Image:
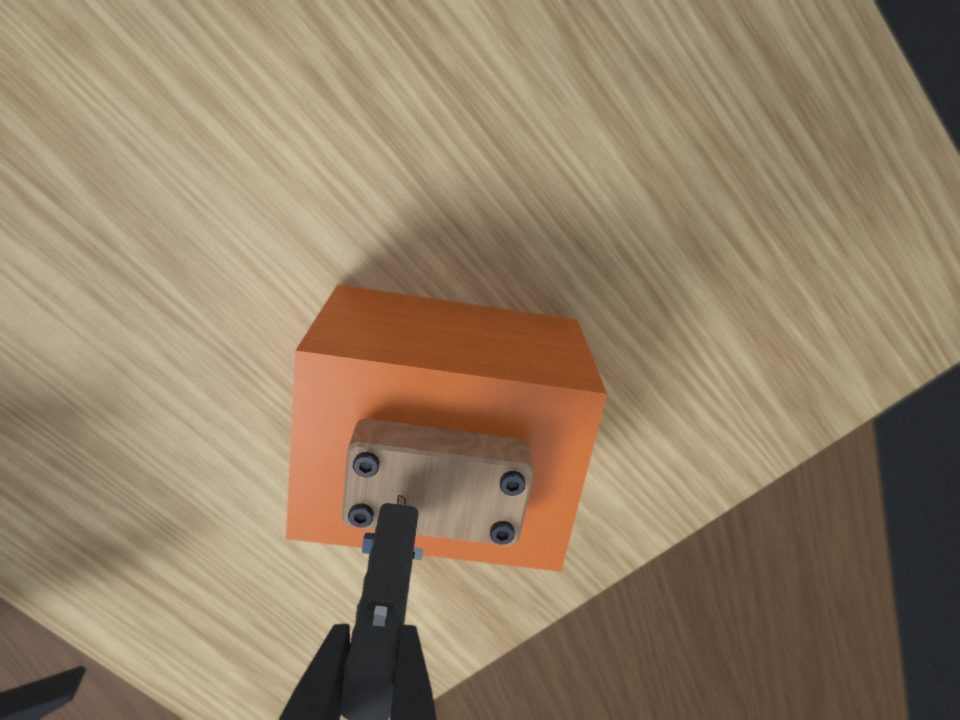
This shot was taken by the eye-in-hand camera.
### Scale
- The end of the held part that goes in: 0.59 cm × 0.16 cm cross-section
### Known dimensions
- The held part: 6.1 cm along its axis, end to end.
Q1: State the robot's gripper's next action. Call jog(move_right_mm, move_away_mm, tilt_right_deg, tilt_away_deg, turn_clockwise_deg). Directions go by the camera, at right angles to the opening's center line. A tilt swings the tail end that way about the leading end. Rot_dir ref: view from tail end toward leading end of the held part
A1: jog(0.0, 0.2, 0, 0, 0)
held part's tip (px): (400, 504)
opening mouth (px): (400, 505)
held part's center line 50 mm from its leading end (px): (375, 651)
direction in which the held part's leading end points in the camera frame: [-0.01, -0.40, 0.92]
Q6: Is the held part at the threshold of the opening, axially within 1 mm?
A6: yes
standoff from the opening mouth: 0.2 mm
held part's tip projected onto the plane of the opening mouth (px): (400, 504)
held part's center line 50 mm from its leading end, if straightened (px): (375, 651)
